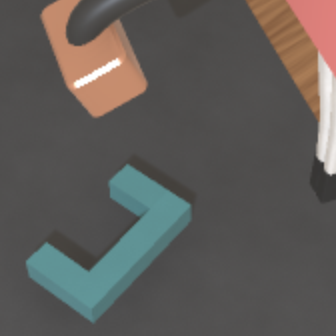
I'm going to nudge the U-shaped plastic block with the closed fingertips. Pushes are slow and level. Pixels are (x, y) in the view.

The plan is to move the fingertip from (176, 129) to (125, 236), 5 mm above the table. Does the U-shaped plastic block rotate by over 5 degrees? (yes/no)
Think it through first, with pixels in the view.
In the view, it goes mostly down.
The center of mass is at (118, 245).
The push's line passes through the center of mass.
Pushing down, through the center of mass, slides it with almost no turn.
Answer: no
